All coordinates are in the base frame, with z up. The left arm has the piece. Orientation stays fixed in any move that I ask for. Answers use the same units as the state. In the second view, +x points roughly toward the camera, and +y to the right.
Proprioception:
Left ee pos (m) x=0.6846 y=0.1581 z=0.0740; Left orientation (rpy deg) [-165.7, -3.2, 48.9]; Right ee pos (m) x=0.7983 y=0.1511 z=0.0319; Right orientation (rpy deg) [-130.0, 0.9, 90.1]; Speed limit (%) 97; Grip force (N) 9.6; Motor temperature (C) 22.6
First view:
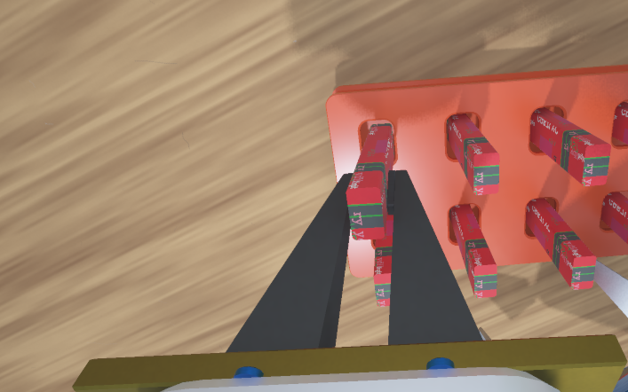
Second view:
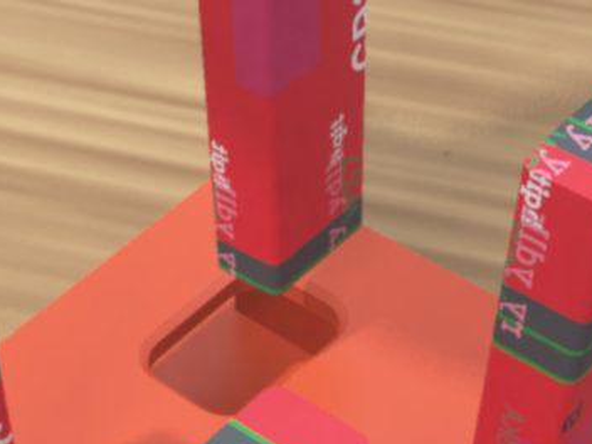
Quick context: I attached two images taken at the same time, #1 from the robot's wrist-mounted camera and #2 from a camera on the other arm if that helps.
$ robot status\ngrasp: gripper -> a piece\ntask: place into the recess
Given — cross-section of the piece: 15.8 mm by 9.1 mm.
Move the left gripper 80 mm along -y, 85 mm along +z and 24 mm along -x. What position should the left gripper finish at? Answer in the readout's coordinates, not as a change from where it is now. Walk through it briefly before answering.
Now at x=0.6846 y=0.1581 z=0.0740
Move by x=-0.0240 y=-0.0800 z=0.0850
x: 0.6846 - 0.0240 = 0.6606
y: 0.1581 - 0.0800 = 0.0781
z: 0.0740 + 0.0850 = 0.1590
Final answer: x=0.6606 y=0.0781 z=0.1590
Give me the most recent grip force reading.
9.6 N
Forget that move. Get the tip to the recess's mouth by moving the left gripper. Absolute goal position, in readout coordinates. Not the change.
x=0.6864 y=0.1530 z=0.0618
